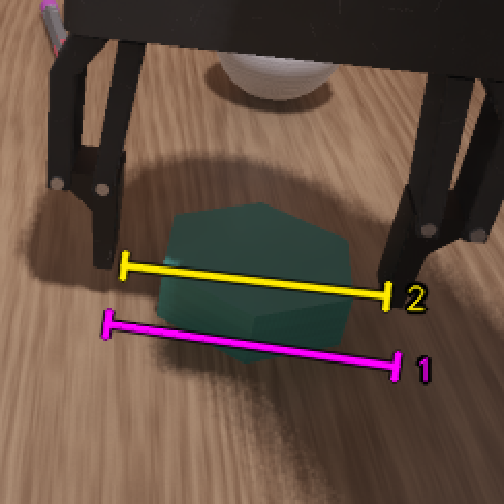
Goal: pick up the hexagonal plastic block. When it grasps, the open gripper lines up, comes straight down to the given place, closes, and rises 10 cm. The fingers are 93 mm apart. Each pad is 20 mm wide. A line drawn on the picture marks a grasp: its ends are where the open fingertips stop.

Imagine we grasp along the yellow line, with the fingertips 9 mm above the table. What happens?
It's held firmly, and lifts cleanly.
